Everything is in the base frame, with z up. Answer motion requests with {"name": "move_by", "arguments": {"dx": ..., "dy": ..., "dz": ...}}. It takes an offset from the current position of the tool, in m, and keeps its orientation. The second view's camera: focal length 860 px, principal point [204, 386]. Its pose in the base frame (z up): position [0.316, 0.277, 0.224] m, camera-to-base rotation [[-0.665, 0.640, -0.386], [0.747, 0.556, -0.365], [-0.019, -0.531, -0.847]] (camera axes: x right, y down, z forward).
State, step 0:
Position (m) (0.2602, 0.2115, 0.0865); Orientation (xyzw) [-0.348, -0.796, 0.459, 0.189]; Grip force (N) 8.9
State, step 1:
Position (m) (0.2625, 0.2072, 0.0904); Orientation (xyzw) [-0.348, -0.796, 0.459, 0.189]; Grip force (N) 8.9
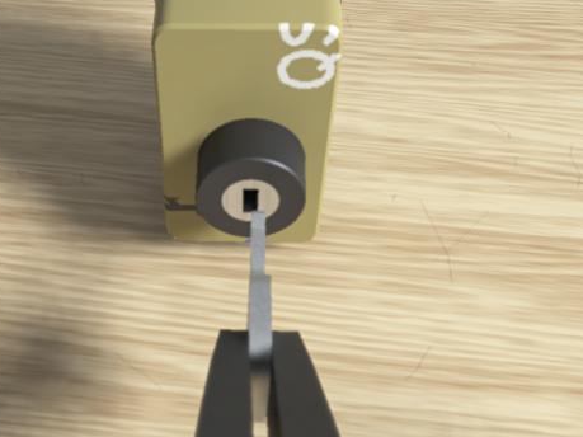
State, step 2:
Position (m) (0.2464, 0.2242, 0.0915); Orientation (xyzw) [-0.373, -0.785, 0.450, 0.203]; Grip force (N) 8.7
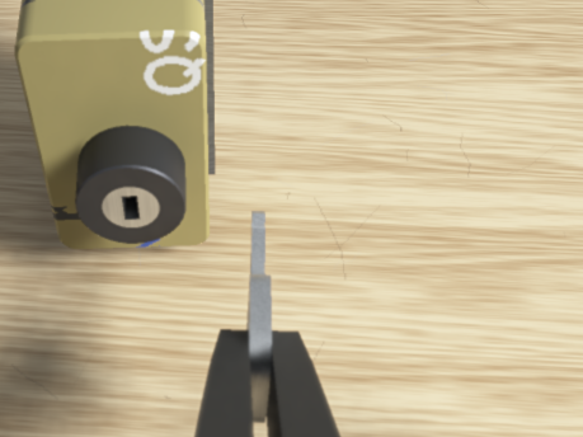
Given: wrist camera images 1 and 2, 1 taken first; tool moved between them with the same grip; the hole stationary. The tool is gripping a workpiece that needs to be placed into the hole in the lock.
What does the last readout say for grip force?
8.7 N

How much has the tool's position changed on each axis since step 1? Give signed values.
(-0.0161, 0.0170, 0.0011)

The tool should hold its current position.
{"name": "move_by", "arguments": {"dx": 0.0000, "dy": 0.0000, "dz": 0.0000}}
